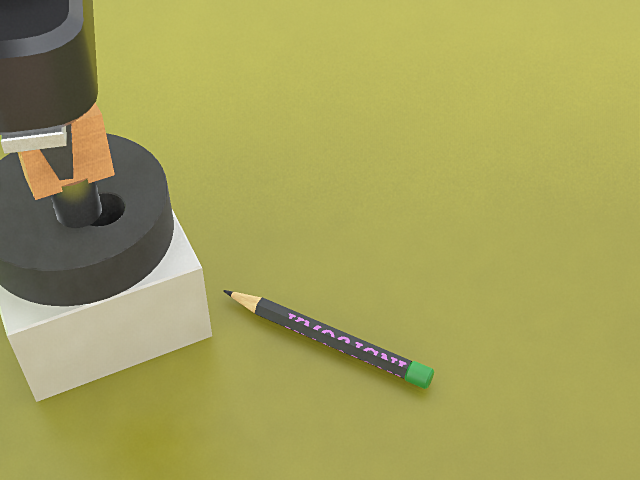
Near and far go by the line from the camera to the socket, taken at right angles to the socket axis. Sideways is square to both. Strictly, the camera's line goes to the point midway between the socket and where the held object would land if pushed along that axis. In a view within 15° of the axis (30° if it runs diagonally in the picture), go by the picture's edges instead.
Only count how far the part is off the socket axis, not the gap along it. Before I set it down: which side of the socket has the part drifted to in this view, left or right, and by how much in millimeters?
Left, 10 millimeters

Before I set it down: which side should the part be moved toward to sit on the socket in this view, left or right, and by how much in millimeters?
Right, 10 millimeters

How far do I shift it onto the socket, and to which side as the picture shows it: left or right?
10 mm to the right

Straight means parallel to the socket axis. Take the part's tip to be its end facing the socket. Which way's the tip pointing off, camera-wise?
Toward the camera.

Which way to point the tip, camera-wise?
Away from the camera.

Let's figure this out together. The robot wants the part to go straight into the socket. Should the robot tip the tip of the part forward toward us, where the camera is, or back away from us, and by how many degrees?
Back away from us, 4 degrees.
